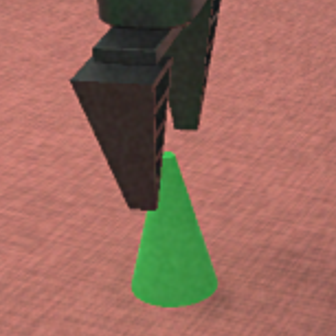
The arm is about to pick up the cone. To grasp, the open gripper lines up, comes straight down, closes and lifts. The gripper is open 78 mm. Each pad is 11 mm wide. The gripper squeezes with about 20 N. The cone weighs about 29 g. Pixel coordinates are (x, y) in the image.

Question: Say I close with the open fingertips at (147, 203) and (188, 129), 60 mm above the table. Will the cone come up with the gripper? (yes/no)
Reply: yes
